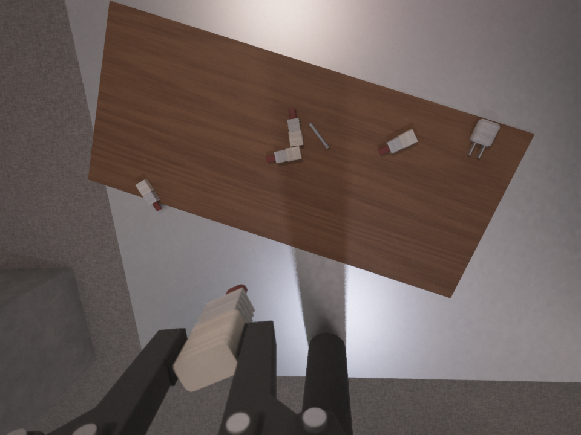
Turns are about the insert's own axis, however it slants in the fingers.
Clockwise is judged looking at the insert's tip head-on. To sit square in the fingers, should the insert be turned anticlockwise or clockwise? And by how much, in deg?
19° anticlockwise
